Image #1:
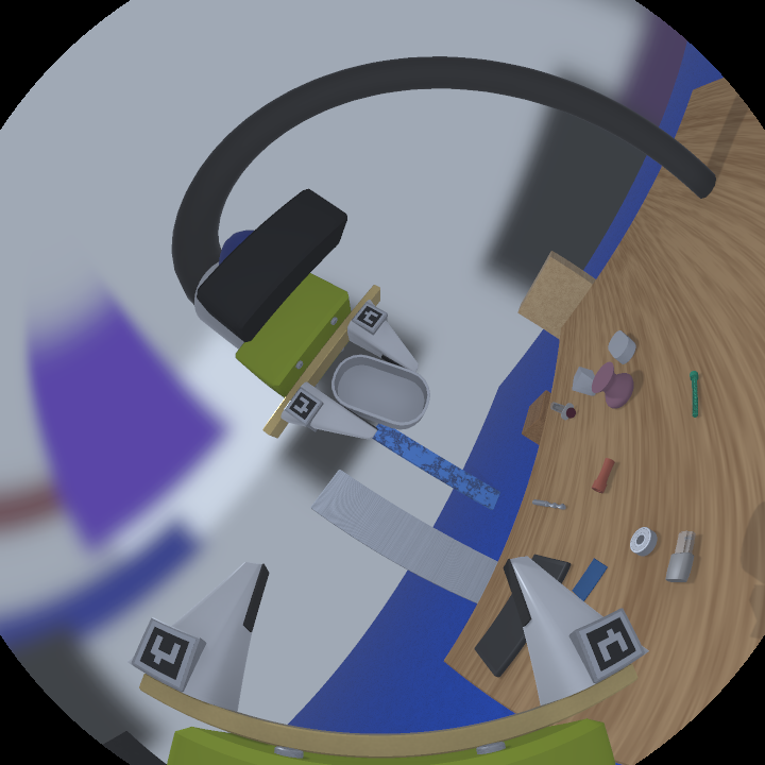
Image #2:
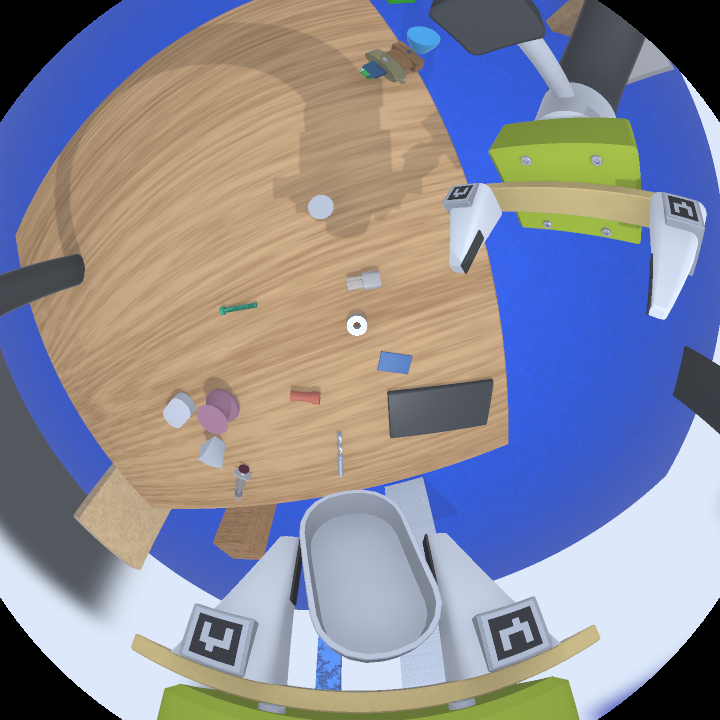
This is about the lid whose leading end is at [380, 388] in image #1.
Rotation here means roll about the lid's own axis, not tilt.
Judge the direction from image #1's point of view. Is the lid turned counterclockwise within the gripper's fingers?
yes
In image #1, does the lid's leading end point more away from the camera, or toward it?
toward
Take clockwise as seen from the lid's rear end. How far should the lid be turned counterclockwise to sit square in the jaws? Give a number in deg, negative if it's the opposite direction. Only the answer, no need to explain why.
13
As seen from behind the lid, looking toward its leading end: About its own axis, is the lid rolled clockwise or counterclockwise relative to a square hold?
clockwise
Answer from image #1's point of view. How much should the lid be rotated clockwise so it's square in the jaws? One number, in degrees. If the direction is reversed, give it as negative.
13
